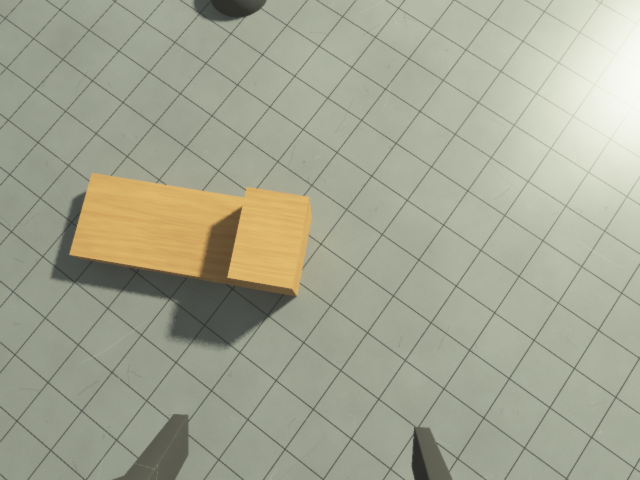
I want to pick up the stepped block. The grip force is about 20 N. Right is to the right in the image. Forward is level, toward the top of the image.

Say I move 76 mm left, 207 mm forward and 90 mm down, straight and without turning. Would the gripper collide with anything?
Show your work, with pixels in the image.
Path of the gripper's tip: [299, 441] to [181, 32]
Height above the table: 121 mm to 31 mm
Nothing is in the way.
Answer: No.
